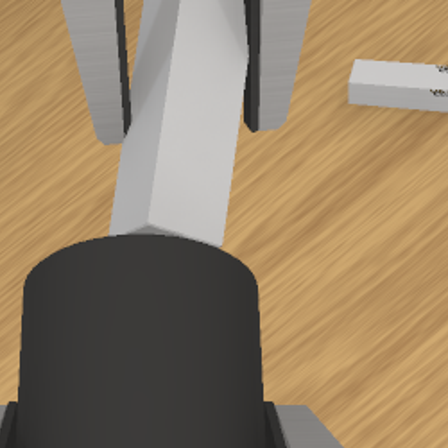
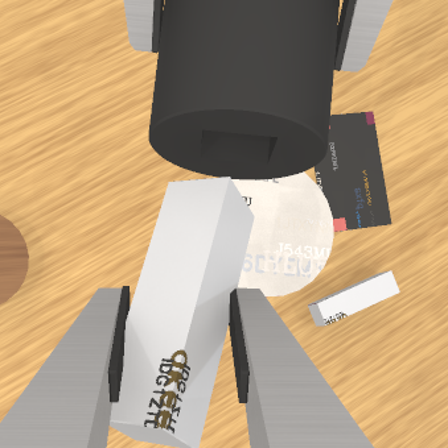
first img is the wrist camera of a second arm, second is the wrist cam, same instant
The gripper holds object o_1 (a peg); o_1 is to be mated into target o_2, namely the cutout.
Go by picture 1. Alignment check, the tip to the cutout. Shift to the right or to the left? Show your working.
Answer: Tip at [163, 244], cutout at [140, 293]
Gap along the axis ≈ 12.5 mm
Pushed straight in, it lands at [164, 301]
Its miss has a component of 23.8 px to the right
Scale that way ≈ 5.18 px/mm
Offset = 23.8 / 5.18 = 4.6 mm
Final answer: Left
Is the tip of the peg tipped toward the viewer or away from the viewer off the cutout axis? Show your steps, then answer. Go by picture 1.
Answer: Tip at [163, 244]
30 mm back along its center line: [184, 100]
If it were straight, that would be at [162, 119]
The difference has a component of 23.8 px toward the viewer
At about 3.26 px/mm, that's 23.8 / 3.26 = 7.3 mm
Its back end leans asin(7.3 / 30) = 14° that way, so its tip points away from the viewer
Final answer: Away
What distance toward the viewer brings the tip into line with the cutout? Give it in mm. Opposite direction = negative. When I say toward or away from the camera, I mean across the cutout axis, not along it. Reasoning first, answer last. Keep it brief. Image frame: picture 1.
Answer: Picture 1: tip at [163, 244], cutout at [140, 293]
Picture 2: tip at [212, 198], cutout at [236, 148]
Let g be the gap along the axis, d the offset away from picture 1's camera, and s the offset to the right in picture 1
s ≈ 4.6 mm
In picture 1 it looks 9.6 mm out along the axis: 0.89 g - 0.46 d + 0.01 s = 9.6
In picture 2 it looks 12.8 mm out along the axis: 0.92 g + 0.38 d - 0.02 s = 12.8
Solving: g = 12.6 mm, d = 3.5 mm
Final answer: 3.5
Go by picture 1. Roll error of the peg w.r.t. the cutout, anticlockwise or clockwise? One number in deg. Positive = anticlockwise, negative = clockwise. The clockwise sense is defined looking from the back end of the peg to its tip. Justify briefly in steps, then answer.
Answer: Across its tip, its midline runs from [126, 233] to [198, 255]
Matched to the cutout, that would run from [121, 239] to [205, 250]
So it's rolled about 30° anticlockwise
Final answer: 30
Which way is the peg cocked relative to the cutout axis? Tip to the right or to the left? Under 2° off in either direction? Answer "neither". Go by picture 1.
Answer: Left
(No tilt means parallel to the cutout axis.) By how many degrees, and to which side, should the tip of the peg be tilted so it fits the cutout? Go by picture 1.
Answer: 8° to the right
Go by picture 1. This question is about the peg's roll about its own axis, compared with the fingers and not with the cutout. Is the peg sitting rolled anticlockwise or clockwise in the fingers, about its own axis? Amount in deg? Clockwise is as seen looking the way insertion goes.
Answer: 27° anticlockwise
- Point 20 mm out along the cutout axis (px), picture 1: [140, 202]
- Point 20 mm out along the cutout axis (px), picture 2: [229, 225]
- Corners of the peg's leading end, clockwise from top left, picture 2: [169, 180], [230, 175], [254, 215], [197, 218]
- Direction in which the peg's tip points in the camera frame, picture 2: [0.25, -0.90, 0.36]
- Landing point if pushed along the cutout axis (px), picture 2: [217, 151]
